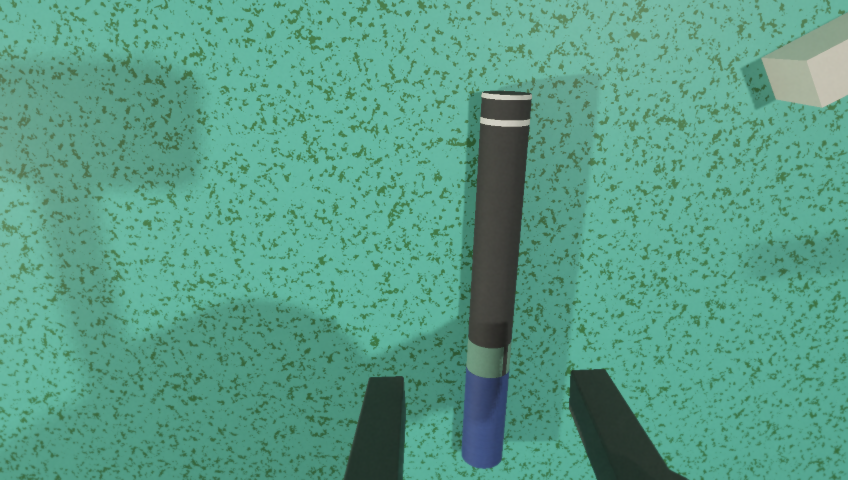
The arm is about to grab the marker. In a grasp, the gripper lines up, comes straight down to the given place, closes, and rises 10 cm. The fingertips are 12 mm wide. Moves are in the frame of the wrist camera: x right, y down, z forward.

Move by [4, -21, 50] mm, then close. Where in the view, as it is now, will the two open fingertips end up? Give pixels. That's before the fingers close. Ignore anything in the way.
[422, 300] and [547, 295]

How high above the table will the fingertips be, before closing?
12 mm

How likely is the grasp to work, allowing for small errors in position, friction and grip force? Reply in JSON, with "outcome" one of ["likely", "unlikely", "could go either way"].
{"outcome": "could go either way"}

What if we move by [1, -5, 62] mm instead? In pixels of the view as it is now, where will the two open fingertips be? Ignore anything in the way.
[414, 338] and [532, 334]

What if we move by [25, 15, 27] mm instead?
[487, 421] and [628, 416]

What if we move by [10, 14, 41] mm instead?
[438, 406] and [569, 402]
